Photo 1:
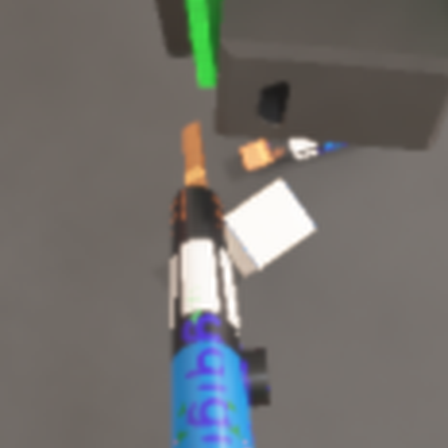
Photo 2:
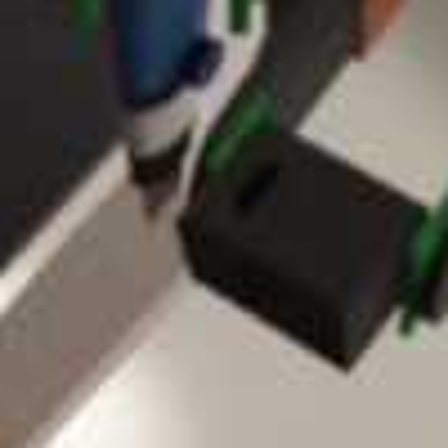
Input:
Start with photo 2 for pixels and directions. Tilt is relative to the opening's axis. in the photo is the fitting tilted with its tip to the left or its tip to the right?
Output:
left
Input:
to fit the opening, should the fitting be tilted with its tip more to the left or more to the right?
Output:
right
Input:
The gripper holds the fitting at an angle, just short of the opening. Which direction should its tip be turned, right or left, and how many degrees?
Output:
Right, 9 degrees
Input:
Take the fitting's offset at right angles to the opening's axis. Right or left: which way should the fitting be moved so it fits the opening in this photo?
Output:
right
